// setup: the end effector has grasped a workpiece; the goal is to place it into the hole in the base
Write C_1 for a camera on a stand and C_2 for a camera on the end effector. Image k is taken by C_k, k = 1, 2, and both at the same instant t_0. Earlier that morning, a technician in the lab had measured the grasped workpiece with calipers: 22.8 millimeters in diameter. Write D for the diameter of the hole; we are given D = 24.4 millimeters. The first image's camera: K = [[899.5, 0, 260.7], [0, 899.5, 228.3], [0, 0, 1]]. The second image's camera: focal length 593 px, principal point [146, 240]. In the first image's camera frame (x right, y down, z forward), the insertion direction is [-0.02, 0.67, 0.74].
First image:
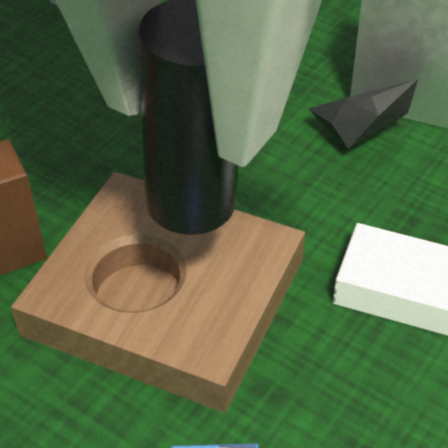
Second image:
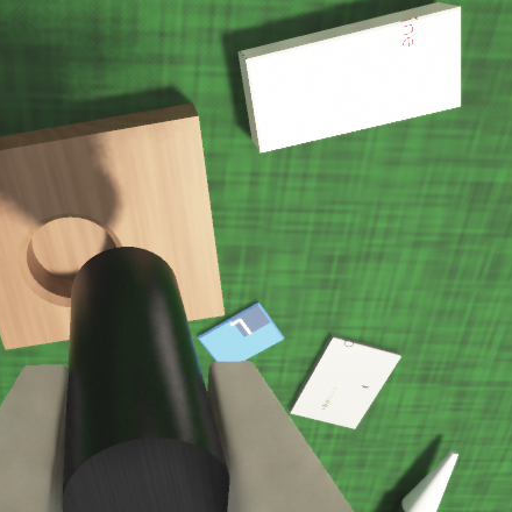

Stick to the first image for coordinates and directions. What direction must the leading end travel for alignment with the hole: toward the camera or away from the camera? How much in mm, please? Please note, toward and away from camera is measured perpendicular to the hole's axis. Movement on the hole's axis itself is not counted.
2.9 mm away

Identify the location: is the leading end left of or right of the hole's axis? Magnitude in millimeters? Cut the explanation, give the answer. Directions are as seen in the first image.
16.1 mm right

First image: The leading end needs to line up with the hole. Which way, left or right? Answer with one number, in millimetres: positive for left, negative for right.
16.1

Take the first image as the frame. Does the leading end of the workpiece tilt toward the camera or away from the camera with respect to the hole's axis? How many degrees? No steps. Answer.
2.3° away

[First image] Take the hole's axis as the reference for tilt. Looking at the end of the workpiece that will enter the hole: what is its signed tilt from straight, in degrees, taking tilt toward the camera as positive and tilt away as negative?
-2.3°

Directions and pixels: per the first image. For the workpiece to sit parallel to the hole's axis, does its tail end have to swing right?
no

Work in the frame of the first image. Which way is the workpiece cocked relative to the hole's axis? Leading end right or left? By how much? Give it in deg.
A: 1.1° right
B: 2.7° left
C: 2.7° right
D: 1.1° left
B
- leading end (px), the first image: [190, 200]
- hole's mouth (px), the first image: [135, 272]
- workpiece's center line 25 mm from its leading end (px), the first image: [192, 127]
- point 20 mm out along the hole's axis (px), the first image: [129, 223]
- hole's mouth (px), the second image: [72, 262]
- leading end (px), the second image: [125, 294]
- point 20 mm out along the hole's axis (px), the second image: [64, 303]
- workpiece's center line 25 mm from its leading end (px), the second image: [133, 369]
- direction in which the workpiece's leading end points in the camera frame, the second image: [-0.09, -0.44, 0.89]
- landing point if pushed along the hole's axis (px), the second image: [125, 233]
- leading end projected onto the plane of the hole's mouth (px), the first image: [194, 274]
